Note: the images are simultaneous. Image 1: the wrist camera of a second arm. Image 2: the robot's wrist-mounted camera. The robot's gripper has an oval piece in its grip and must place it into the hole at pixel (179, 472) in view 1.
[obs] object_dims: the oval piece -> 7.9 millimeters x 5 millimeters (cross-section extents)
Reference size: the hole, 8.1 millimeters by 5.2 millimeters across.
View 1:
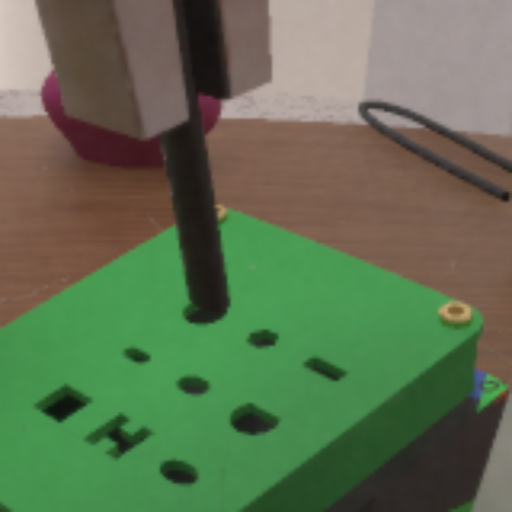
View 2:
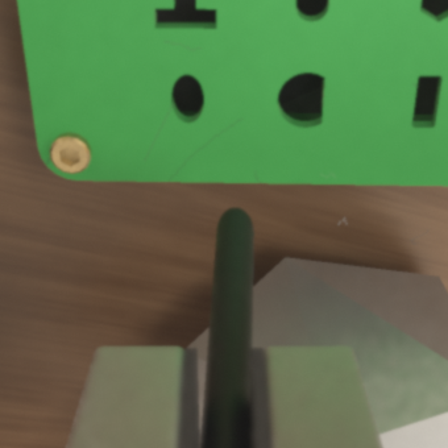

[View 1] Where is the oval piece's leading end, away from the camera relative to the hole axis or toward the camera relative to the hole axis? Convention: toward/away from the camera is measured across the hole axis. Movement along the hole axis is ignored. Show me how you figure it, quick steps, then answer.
View 1: leading end at [209, 302], hole at [179, 472]
View 2: leading end at [235, 231], hole at [187, 99]
Let g be the gap along the axis, d the offset away from view 1's camera, and s the offset to the right in view 1
s ≈ 9.3 mm
In view 1 it looks 25.0 mm out along the axis: 0.76 g + 0.64 d - 0.02 s = 25.0
In view 2 it looks 15.8 mm out along the axis: 0.41 g - 0.8 d + 0.44 s = 15.8
Solving: g = 31.8 mm, d = 1.6 mm
Final answer: away
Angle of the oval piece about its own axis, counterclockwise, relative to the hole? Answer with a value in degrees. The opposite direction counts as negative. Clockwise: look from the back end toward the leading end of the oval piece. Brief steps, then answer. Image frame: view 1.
Across its leading end, its midline runs from [200, 308] to [218, 297]
Matched to the hole, that would run from [200, 308] to [218, 297]
So it's rolled about 0°
Final answer: 0
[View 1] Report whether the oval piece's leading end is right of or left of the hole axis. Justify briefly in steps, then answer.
Leading end at [209, 302], hole at [179, 472]
Gap along the axis ≈ 31.5 mm
Pushed straight in, it lands at [231, 458]
Its miss has a component of 54.3 px right
Scale that way ≈ 5.87 px/mm
Offset = 54.3 / 5.87 = 9.3 mm
Final answer: right
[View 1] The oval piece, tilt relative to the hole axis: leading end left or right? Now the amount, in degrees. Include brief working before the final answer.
Leading end at [209, 302]
30 mm back along its center line: [180, 127]
If it were straight, that would be at [180, 127]
The difference has a component of 0.0 px right
At about 7.1 px/mm, that's 0.0 / 7.1 = 0.0 mm
Its back end leans asin(0.0 / 30) = 0° that way
Final answer: 0°
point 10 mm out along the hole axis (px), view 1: [171, 426]
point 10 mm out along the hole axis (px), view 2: [183, 127]
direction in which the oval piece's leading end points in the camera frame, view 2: [0.03, -0.62, 0.79]
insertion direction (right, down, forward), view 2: [0.03, -0.62, 0.79]
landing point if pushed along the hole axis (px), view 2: [240, 126]
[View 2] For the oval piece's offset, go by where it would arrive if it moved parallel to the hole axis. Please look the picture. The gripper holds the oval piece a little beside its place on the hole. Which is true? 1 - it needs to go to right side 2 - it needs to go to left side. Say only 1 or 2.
2
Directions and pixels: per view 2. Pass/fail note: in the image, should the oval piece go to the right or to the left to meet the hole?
To the left
